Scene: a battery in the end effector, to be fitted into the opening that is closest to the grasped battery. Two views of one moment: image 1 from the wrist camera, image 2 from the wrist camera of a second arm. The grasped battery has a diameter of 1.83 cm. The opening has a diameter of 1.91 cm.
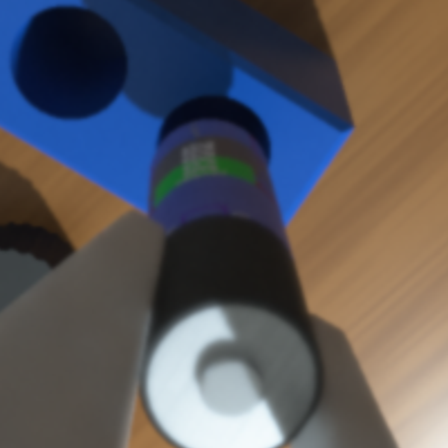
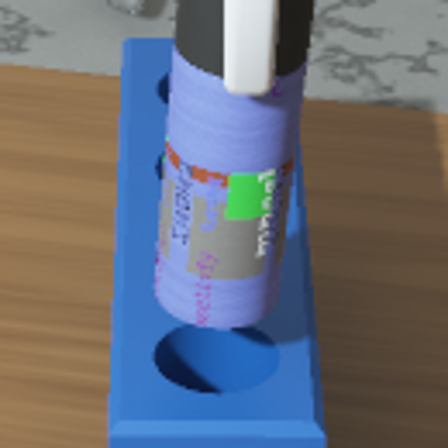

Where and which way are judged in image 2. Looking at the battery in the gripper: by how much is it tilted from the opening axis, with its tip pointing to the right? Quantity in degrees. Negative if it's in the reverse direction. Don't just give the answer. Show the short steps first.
Tip at (215, 292)
30 mm back along its center line: (233, 119)
If it were straight, that would be at (220, 113)
The difference has a component of 13.7 px to the right
At about 7.21 px/mm, that's 13.7 / 7.21 = 1.9 mm
Its tail end leans asin(1.9 / 30) = 4° that way, so its tip points to the left
Final answer: -4
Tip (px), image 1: (209, 176)
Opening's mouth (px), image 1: (213, 150)
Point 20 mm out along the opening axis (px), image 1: (207, 193)
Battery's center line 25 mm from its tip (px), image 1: (215, 235)
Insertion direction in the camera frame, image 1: [0.02, -0.28, 0.96]
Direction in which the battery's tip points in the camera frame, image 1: [-0.05, -0.26, 0.96]
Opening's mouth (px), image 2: (216, 356)
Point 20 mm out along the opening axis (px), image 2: (219, 243)
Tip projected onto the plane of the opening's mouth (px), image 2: (214, 356)
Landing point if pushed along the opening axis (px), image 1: (212, 152)

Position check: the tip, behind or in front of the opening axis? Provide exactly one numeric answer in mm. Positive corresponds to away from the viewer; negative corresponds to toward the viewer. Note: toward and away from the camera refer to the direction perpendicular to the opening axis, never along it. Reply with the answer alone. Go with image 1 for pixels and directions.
0.3
